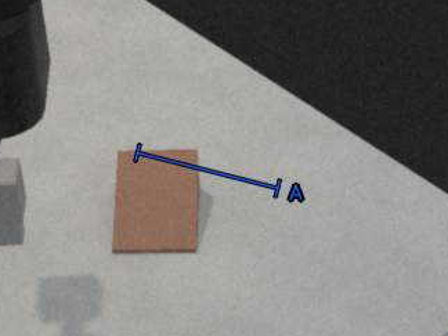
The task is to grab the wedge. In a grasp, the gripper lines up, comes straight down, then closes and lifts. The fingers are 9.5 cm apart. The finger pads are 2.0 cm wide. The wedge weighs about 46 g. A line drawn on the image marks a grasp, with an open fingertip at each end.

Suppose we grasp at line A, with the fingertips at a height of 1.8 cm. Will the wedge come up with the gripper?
No
